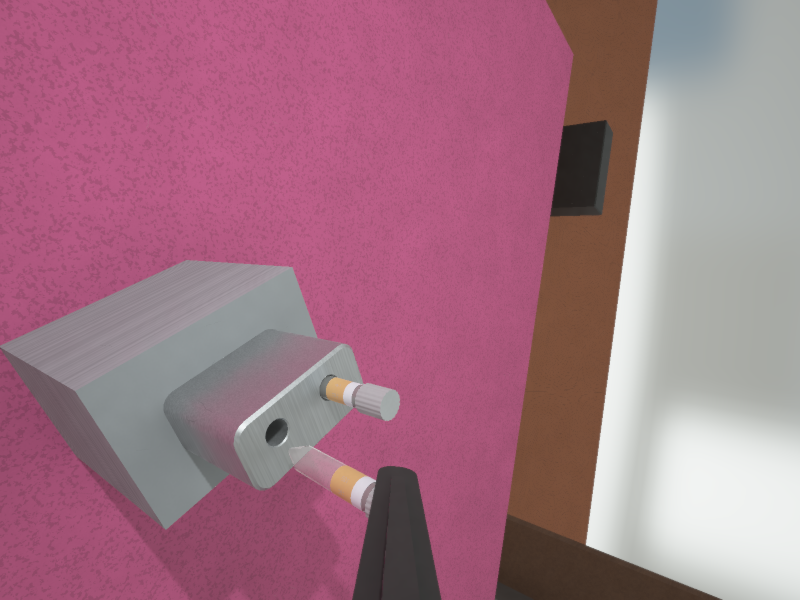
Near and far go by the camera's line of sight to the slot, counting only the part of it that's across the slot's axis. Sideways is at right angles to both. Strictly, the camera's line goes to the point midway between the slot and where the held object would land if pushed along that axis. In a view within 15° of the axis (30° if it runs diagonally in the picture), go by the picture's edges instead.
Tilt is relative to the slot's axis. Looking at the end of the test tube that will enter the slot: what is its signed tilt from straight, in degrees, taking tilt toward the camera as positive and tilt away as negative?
-3°
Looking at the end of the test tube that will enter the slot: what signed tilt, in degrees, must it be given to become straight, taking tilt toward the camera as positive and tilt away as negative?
3°
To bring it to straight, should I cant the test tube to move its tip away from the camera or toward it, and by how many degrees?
Tip toward the camera, 3°
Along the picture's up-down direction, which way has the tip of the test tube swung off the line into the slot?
Upward
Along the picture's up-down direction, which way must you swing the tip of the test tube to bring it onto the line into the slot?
Downward
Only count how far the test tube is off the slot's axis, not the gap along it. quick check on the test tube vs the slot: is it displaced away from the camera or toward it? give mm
away from the camera, 3.0 mm
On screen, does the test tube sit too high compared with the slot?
No
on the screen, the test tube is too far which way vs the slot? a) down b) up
a
